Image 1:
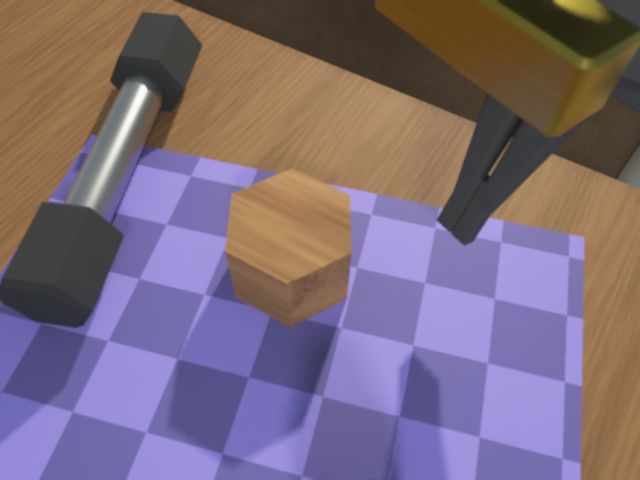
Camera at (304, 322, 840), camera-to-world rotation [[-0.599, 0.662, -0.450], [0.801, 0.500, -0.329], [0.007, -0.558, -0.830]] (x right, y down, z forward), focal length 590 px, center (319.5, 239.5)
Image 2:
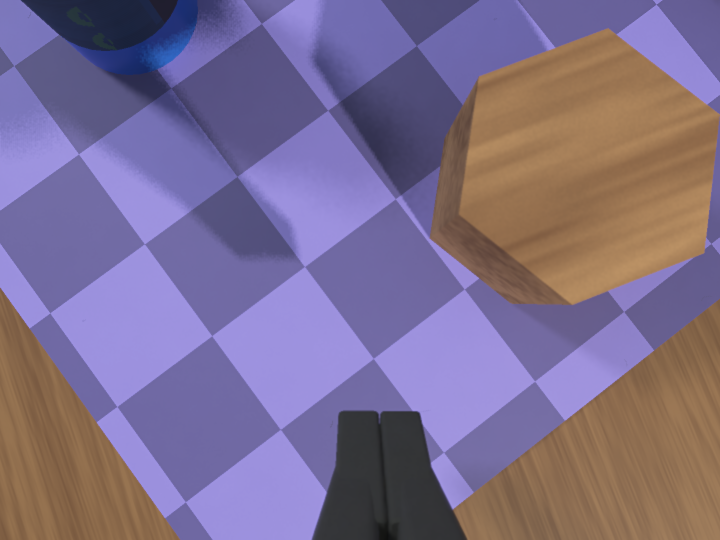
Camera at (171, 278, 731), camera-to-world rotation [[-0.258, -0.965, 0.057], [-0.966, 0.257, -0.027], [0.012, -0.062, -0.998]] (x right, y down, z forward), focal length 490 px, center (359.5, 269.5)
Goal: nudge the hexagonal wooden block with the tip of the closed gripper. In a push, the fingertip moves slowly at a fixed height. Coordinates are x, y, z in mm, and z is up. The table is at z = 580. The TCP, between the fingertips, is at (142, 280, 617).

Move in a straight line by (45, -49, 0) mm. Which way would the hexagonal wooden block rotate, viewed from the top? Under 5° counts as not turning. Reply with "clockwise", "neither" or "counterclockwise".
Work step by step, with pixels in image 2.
The push goes from (379, 424) to (530, 180).
In image 2, it goes mostly up.
The center of mass is at (552, 186). Projected to the push's height, it's at (580, 170).
The push's line passes left of the center of mass.
Pushing up, left of the center of mass, turns it clockwise.
Answer: clockwise
